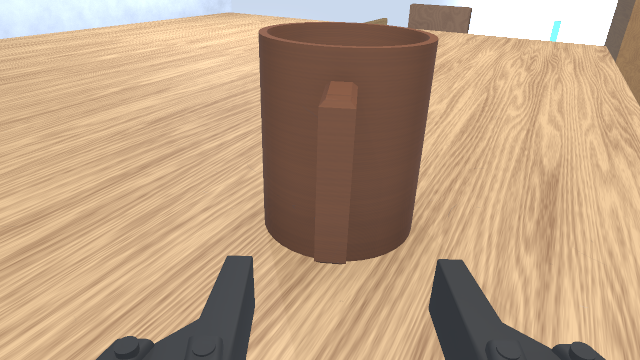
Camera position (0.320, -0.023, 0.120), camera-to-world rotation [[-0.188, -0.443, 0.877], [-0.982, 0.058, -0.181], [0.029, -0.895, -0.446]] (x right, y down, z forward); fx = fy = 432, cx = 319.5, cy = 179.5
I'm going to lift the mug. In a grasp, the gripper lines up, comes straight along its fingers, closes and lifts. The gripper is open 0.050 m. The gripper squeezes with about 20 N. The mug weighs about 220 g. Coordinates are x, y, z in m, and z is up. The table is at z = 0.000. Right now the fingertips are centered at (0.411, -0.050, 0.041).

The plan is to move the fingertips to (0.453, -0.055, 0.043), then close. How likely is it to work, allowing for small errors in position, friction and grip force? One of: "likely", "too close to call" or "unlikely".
likely
